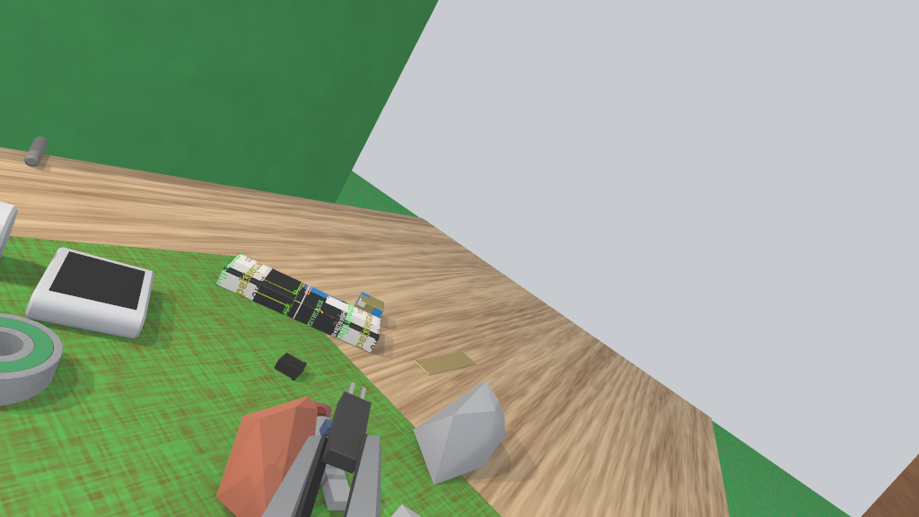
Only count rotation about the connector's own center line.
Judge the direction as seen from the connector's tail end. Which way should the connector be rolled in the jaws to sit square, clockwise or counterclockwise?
counterclockwise

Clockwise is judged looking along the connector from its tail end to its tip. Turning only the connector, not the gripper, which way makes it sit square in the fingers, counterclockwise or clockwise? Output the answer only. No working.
counterclockwise

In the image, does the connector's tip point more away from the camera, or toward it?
away

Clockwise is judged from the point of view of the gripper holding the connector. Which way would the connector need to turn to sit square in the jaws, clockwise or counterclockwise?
counterclockwise

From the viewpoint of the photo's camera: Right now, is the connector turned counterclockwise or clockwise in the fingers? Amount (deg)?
30° clockwise
